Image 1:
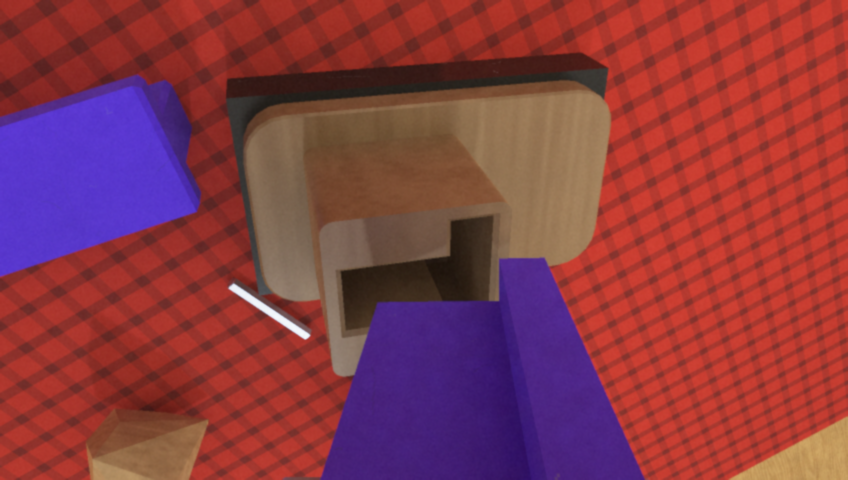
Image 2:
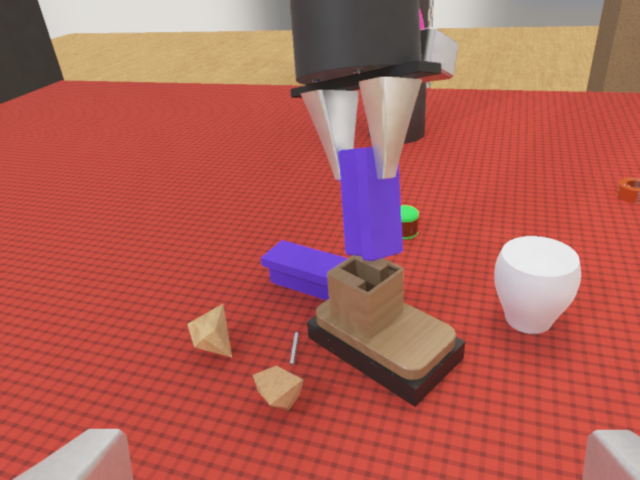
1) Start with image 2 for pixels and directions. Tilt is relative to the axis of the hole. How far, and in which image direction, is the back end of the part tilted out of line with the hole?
1.7° to the left

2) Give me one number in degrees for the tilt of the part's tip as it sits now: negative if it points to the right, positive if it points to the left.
-1.7°

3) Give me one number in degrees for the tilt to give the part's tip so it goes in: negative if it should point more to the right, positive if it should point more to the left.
+1.7°

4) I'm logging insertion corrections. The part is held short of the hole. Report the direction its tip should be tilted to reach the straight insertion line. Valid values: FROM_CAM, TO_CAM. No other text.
FROM_CAM

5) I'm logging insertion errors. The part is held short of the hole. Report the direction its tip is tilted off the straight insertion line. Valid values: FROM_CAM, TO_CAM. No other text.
TO_CAM

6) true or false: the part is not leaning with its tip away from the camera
true

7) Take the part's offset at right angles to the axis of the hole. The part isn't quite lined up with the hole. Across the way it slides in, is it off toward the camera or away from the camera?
toward

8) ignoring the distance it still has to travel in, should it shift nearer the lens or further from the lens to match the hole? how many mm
further from the lens, 3 mm

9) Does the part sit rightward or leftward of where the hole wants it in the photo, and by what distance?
Rightward, 3 mm
